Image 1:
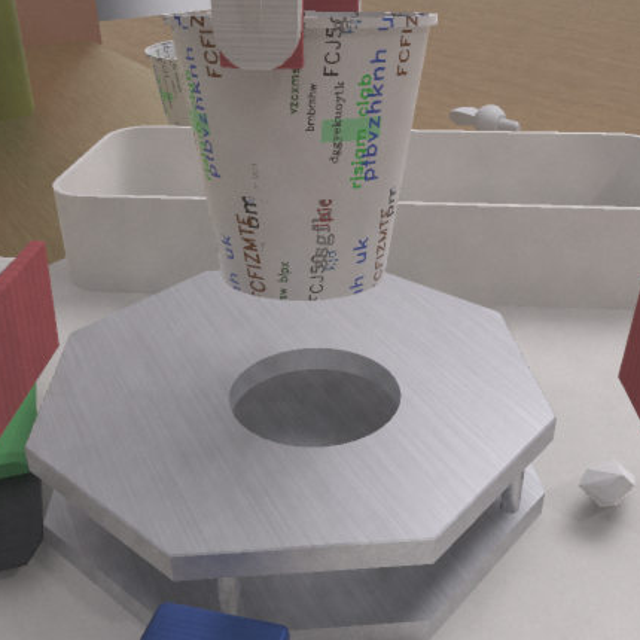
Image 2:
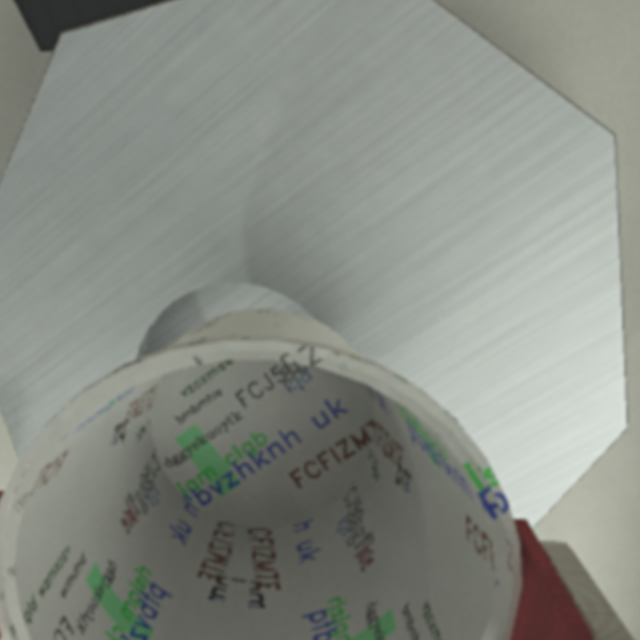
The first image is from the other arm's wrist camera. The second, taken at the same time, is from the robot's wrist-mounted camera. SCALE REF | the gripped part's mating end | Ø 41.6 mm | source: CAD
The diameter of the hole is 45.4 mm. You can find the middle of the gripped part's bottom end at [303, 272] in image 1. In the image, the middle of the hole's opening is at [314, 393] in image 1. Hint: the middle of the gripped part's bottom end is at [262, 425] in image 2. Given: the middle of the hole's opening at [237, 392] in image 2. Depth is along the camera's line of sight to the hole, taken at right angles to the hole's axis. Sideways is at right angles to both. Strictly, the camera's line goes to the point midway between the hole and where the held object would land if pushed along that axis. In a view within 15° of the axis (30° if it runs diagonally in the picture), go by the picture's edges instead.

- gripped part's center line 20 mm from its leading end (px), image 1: [302, 195]
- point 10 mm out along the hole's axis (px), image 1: [314, 361]
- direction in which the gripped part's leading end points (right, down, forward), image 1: [0.00, 0.93, 0.37]
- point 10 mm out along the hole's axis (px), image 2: [228, 407]
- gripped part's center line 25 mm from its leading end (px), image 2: [259, 480]
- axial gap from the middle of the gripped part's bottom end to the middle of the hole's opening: 30 mm
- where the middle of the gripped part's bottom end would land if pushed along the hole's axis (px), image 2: [284, 375]
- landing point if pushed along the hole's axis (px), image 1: [306, 371]

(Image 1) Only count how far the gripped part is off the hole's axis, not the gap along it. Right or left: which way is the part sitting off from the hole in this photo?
left

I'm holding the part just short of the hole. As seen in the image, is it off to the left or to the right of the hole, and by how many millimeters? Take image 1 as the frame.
To the left, 2 mm

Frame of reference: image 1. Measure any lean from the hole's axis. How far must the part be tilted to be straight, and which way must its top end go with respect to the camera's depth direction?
7.7 degrees, top end toward the camera

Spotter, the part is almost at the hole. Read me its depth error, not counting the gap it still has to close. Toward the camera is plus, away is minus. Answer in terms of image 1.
-11 mm

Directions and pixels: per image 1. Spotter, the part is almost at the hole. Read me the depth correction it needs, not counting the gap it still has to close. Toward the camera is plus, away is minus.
+11 mm

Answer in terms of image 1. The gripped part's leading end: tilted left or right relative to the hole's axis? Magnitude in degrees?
0.9 degrees left

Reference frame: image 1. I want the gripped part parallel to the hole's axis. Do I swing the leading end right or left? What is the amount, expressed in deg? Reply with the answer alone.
0.9 degrees right
